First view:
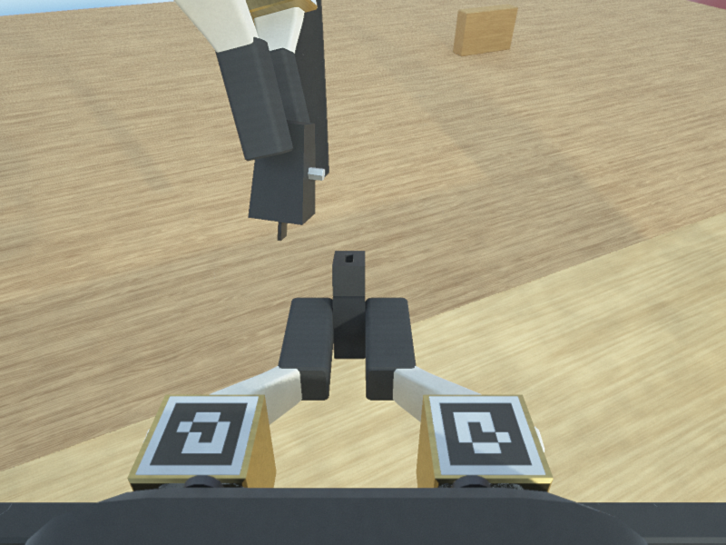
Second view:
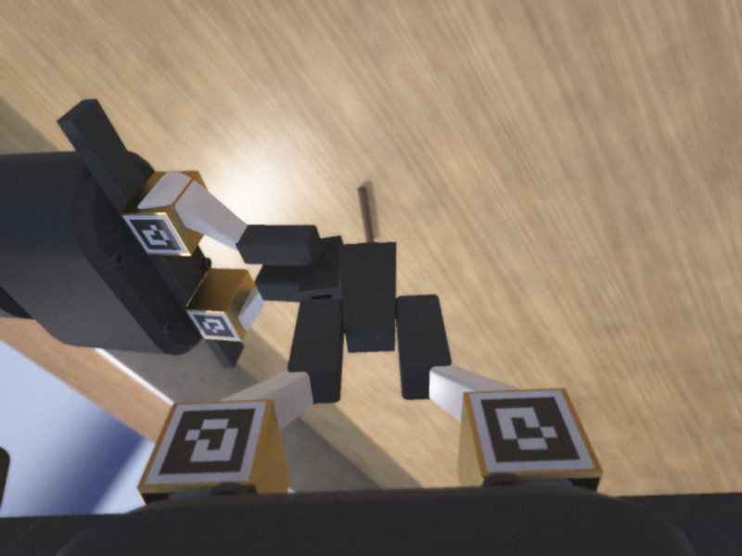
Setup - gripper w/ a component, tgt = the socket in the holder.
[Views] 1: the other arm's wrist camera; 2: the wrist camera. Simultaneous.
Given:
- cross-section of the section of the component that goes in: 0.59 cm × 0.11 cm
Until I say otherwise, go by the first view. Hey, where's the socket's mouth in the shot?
[349, 257]
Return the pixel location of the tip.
[282, 238]
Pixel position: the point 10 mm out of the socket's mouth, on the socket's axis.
[348, 216]
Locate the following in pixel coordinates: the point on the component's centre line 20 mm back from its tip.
[286, 163]
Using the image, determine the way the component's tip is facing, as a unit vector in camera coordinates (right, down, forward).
[-0.11, 0.94, 0.33]
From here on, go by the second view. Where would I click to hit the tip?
[368, 243]
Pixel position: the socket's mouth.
[321, 297]
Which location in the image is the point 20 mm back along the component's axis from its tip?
[369, 303]
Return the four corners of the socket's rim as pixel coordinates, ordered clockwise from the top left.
[310, 297], [331, 294], [333, 298], [312, 301]
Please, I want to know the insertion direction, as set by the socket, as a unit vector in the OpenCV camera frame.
[-0.02, -0.71, 0.71]
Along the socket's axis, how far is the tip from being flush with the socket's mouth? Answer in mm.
0.2 mm
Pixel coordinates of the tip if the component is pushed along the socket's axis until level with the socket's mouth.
[368, 243]
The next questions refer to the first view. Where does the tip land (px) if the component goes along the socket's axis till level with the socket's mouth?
[282, 238]
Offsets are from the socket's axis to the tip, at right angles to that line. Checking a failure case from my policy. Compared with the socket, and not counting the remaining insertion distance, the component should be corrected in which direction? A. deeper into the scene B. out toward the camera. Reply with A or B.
B
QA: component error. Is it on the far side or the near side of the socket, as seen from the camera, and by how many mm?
Far side, 19.6 mm
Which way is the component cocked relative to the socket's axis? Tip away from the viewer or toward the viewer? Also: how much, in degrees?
Away, 1 degree
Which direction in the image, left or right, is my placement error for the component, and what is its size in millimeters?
Left, 16.9 mm
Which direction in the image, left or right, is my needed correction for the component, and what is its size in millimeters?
Right, 16.9 mm
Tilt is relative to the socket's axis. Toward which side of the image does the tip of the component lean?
Left
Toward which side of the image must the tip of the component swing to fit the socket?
Right
